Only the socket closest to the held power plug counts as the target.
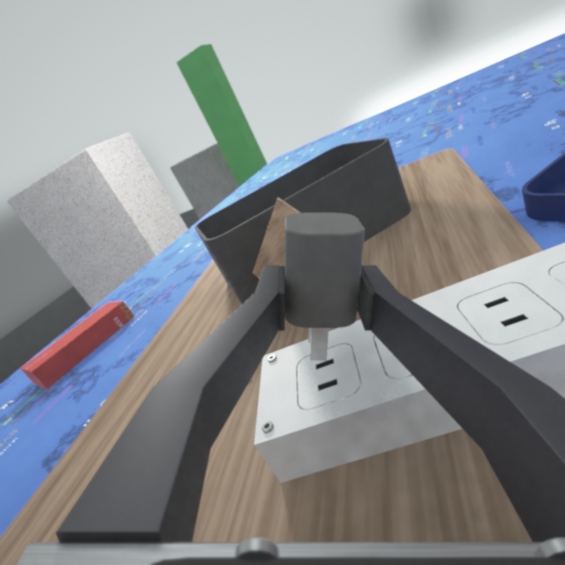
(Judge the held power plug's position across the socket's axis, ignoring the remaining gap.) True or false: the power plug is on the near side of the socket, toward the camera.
False

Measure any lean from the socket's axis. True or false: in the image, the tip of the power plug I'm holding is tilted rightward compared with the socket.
False

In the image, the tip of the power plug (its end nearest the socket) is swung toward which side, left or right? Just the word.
left
